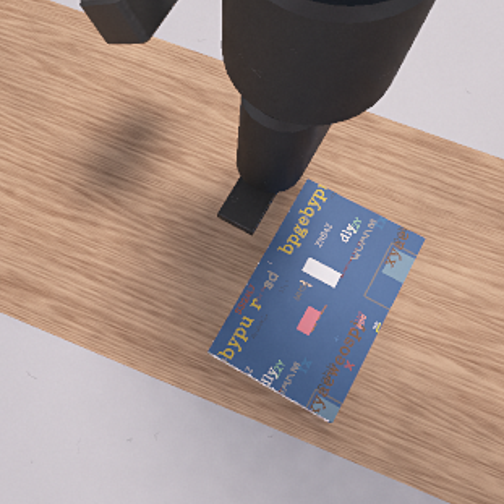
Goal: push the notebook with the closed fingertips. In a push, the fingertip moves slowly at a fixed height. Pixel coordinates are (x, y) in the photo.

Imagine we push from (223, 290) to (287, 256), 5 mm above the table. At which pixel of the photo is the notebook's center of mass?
(317, 295)

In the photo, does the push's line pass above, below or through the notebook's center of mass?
Above it

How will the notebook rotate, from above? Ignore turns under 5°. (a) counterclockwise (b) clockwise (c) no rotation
b
